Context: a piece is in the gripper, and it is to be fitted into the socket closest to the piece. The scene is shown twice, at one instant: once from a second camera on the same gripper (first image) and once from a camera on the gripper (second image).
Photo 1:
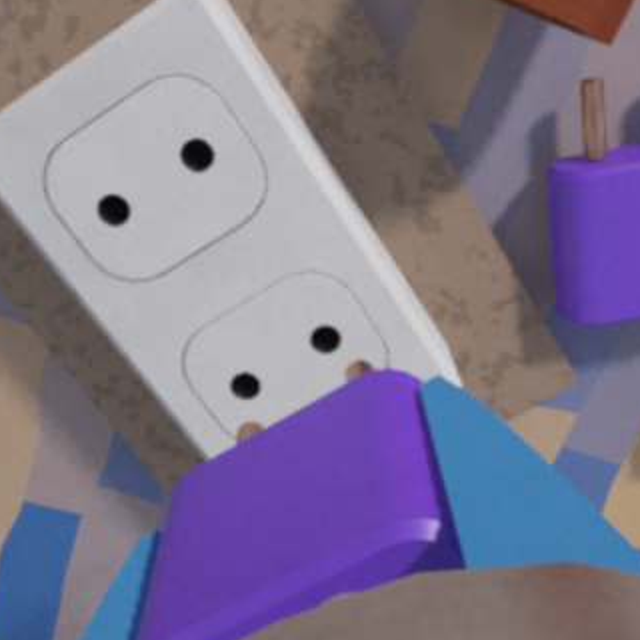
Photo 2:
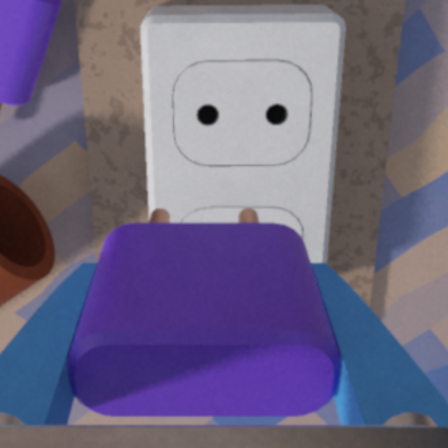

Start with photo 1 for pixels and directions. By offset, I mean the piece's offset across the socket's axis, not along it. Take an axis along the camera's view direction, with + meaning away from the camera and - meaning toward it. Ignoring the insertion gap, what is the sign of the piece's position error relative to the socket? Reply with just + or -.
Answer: -

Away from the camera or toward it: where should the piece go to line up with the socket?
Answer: Away from it

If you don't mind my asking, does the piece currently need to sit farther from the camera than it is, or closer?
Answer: farther

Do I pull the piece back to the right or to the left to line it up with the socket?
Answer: left

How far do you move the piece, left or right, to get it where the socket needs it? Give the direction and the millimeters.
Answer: 3.5 mm left
